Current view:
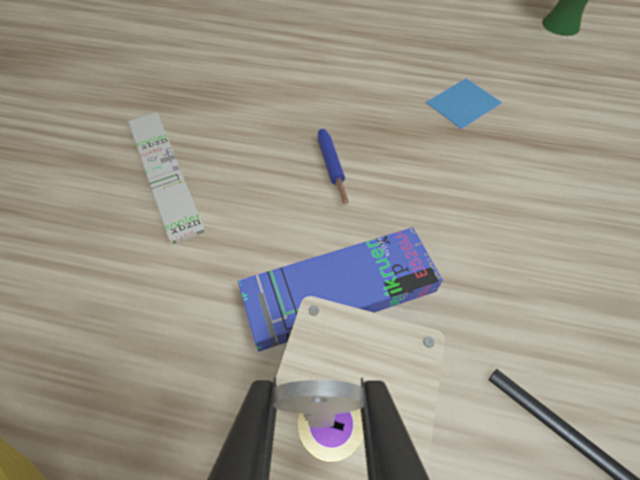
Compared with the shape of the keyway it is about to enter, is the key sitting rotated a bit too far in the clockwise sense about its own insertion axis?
No

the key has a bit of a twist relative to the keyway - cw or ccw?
ccw

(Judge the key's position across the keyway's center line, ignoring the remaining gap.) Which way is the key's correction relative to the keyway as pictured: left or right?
Right

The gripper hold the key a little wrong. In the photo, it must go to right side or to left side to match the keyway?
Right side

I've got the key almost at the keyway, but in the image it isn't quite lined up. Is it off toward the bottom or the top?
bottom

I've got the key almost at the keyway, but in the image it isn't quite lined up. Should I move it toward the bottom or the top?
top

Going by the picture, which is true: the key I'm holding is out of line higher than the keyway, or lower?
lower
